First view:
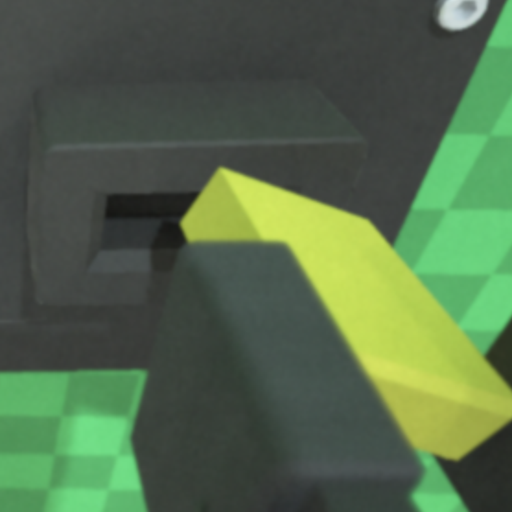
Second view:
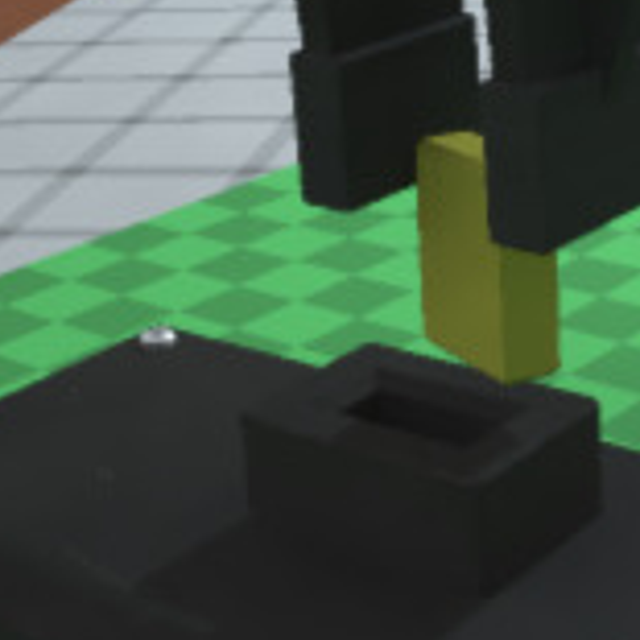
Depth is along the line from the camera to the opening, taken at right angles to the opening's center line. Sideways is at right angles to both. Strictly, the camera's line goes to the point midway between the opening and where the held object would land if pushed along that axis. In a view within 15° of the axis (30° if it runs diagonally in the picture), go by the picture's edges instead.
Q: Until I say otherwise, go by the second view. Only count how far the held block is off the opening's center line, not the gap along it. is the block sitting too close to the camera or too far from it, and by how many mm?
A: too far from the camera, 1 mm
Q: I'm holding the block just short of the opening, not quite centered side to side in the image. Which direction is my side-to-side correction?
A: Leftward.
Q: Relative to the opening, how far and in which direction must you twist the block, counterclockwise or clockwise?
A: Twist it 23° counterclockwise.
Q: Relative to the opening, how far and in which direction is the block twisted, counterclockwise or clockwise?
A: It's twisted 23° clockwise.
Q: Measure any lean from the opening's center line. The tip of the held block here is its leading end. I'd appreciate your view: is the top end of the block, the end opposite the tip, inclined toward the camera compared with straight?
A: No
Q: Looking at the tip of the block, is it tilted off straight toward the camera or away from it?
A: Toward
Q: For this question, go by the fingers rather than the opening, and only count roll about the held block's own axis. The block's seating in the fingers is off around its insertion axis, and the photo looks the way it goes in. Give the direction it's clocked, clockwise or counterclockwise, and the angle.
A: clockwise, 21°
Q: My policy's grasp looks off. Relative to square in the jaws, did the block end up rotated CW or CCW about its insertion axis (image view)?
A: CW
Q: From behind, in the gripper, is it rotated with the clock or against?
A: with
